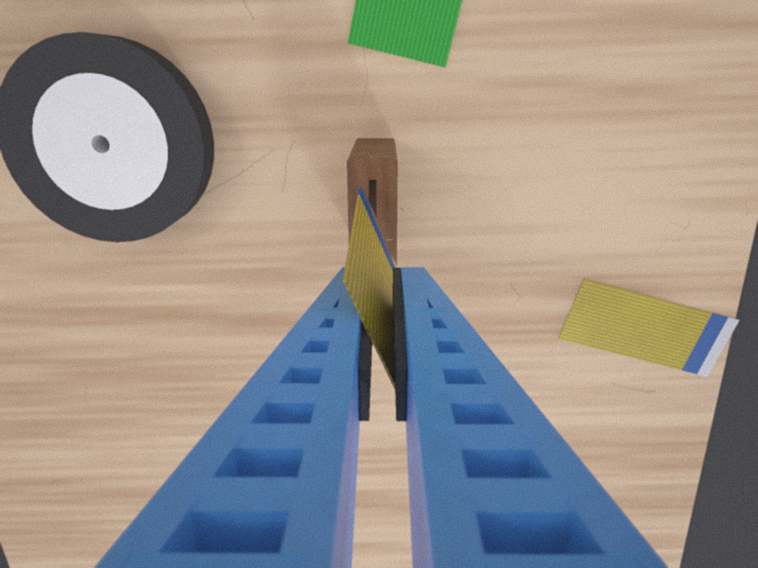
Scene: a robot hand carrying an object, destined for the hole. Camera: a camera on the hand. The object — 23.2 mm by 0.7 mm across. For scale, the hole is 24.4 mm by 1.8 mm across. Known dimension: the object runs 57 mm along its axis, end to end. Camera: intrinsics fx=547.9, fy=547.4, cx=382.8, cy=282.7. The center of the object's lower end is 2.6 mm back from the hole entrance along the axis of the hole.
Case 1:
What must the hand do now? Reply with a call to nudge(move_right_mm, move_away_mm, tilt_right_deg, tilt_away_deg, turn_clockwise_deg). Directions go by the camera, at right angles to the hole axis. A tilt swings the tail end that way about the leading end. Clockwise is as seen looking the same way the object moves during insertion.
nudge(-1.6, 1.2, 0, -2, 22)

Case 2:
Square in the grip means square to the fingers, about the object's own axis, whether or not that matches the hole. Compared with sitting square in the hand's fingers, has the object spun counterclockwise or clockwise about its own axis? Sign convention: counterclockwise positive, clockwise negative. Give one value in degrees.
22
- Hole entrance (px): [372, 229]
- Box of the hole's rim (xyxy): [368, 180, 376, 276]
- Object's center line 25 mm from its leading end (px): [378, 266]
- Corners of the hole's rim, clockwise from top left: [368, 180], [376, 180], [376, 276], [369, 276]
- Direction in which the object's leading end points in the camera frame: [0.00, -0.40, 0.92]
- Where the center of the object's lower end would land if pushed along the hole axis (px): [379, 225]
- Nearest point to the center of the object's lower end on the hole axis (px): [372, 232]
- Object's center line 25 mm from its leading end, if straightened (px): [378, 262]
